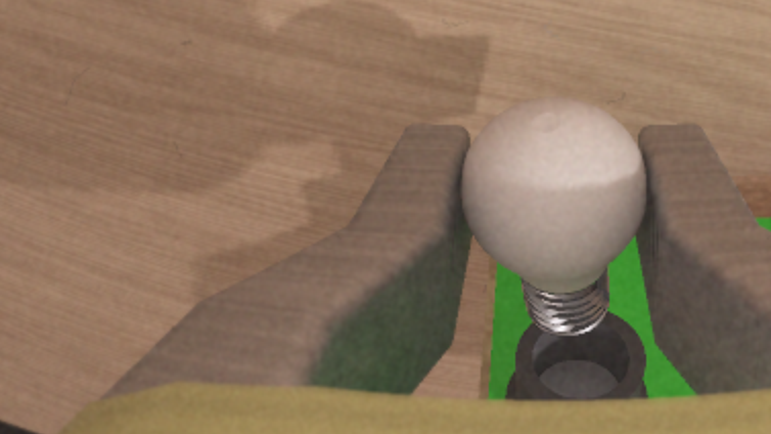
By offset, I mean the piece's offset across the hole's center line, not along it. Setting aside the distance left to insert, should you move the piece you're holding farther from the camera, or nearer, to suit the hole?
Nearer
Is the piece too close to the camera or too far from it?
Too far
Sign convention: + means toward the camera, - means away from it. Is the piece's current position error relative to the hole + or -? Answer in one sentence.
The error is -.
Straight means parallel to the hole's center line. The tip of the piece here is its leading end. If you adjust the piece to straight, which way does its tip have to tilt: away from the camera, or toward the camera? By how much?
Toward the camera, 2 degrees
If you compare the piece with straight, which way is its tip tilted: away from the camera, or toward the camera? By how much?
Away from the camera, 2 degrees
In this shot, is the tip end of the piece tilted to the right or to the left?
It's tilted to the right.
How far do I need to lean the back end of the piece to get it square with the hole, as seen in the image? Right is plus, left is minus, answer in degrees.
5°
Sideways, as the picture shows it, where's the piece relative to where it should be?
Too far left
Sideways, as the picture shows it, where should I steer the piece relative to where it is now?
Further right
